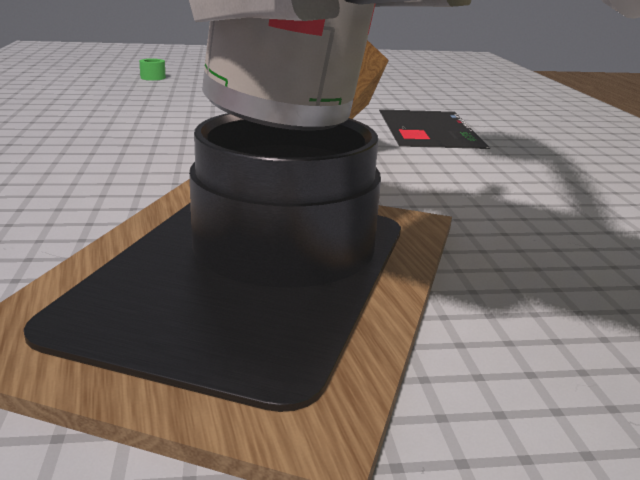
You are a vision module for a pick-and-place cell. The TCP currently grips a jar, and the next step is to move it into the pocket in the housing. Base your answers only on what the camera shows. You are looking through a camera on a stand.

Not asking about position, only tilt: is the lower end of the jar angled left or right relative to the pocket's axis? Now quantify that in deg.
9° left
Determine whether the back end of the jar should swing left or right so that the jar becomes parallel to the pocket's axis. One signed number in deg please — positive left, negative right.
9
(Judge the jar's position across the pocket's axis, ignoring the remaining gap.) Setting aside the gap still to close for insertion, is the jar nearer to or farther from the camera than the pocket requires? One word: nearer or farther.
farther
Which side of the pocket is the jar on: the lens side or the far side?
the far side
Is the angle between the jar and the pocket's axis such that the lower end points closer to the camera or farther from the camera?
farther
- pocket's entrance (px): (286, 130)
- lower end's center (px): (275, 105)
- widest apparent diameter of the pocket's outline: 158 px
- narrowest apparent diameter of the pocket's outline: 43 px
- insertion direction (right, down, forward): [-0.04, 0.91, 0.42]
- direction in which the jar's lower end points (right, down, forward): [-0.19, 0.87, 0.45]
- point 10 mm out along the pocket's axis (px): (287, 101)
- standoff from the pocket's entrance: 7.6 mm
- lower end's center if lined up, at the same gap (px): (287, 108)
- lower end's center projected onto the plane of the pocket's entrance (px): (275, 127)
